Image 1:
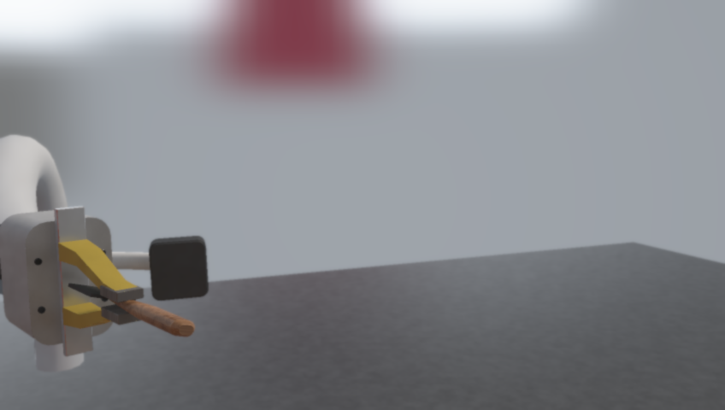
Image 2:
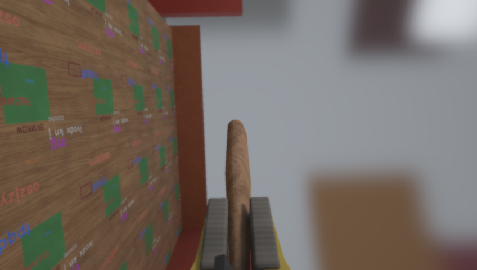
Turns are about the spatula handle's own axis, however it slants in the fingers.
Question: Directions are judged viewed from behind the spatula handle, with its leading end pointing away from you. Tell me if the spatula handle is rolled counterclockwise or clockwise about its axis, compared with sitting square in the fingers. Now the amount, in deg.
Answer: 18° counterclockwise
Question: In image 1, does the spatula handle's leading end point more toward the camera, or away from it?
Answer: toward
